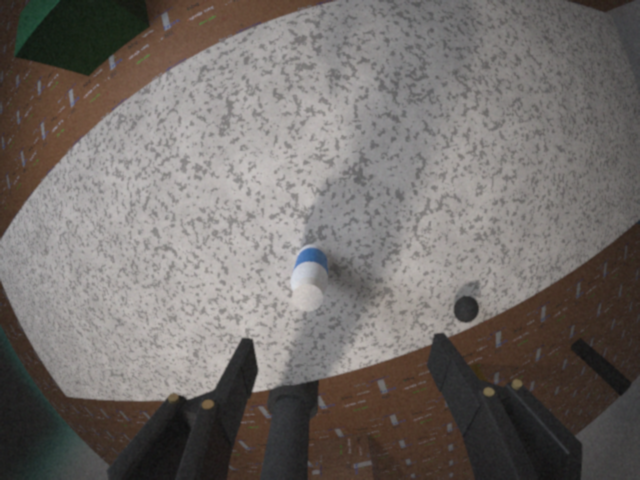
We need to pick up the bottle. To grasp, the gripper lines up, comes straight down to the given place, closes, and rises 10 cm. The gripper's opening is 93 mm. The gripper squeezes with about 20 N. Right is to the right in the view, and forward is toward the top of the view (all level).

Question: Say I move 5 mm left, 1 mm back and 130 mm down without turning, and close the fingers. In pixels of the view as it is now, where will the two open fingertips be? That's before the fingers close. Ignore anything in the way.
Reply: (281, 269) and (377, 268)

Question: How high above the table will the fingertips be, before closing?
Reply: 88 mm

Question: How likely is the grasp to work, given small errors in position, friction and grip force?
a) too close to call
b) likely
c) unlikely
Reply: c

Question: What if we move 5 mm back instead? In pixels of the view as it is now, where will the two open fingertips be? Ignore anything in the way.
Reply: (257, 362) and (428, 357)

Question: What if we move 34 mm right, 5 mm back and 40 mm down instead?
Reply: (321, 324) and (453, 316)

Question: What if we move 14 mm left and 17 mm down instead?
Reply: (238, 335) and (397, 334)

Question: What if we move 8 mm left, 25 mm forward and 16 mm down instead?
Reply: (243, 299) and (414, 297)
